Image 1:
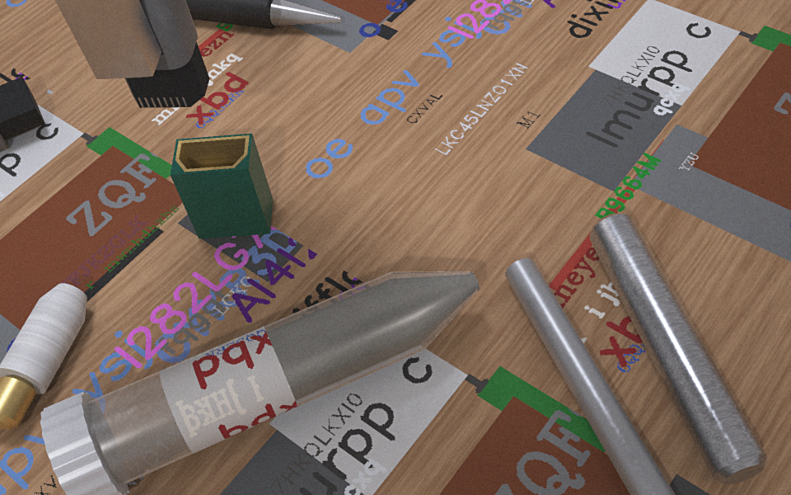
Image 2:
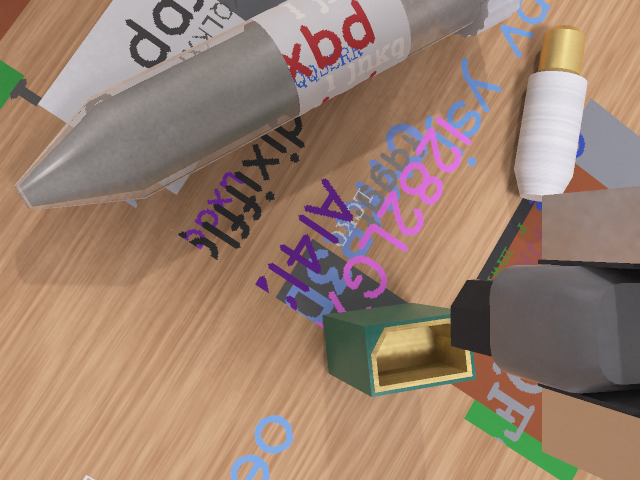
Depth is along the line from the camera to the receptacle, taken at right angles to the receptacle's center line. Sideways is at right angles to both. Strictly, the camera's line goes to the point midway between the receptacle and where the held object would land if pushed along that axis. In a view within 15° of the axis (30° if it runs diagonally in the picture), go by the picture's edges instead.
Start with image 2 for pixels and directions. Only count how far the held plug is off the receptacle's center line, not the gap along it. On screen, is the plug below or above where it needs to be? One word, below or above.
above

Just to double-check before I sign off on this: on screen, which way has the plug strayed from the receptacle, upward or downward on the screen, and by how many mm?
Upward, 11.2 mm

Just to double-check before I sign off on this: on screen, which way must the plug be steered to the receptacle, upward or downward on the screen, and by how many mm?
Downward, 11.2 mm

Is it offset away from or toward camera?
Toward

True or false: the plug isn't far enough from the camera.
True

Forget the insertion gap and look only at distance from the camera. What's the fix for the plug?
Move it away from the camera.

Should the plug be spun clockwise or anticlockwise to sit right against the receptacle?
anticlockwise
